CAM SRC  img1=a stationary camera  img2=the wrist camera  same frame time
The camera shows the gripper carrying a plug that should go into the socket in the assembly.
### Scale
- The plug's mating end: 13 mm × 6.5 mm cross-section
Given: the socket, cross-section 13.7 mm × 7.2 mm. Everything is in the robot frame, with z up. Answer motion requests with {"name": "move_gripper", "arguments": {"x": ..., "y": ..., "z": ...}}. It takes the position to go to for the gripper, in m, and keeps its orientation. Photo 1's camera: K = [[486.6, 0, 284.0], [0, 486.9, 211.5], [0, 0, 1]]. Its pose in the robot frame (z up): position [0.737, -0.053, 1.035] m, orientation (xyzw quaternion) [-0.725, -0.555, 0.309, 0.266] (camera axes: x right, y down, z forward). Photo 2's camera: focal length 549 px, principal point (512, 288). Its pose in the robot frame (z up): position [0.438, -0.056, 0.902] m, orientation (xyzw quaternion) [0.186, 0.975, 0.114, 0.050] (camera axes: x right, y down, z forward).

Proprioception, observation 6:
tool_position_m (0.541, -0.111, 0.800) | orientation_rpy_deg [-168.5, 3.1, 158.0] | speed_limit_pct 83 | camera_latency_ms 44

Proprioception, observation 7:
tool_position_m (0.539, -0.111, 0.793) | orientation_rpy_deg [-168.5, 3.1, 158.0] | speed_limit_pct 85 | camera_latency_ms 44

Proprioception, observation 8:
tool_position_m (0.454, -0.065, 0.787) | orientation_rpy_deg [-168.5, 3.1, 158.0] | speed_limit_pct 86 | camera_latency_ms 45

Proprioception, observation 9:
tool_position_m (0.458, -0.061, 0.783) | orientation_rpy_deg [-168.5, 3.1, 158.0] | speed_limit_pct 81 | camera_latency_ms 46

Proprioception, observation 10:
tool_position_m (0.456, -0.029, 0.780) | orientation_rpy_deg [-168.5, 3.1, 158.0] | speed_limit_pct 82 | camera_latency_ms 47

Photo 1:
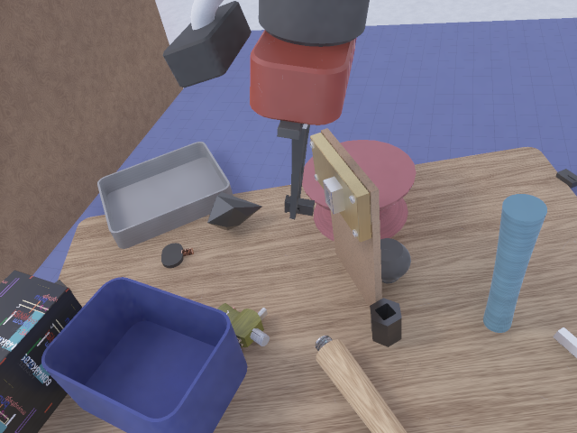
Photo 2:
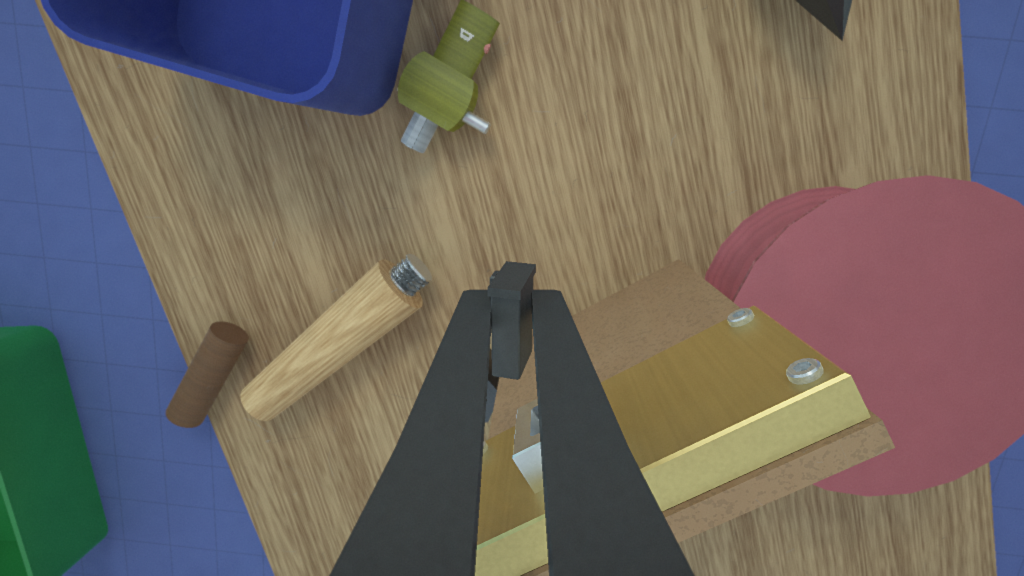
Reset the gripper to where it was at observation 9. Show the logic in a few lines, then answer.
Now at (0.456, -0.029, 0.780)
Move by (0.002, -0.032, 0.003)
x: 0.456 + 0.002 = 0.458
y: -0.029 - 0.032 = -0.061
z: 0.780 + 0.003 = 0.783
Answer: {"name": "move_gripper", "arguments": {"x": 0.458, "y": -0.061, "z": 0.783}}
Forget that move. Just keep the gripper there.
{"name": "move_gripper", "arguments": {"x": 0.456, "y": -0.029, "z": 0.780}}
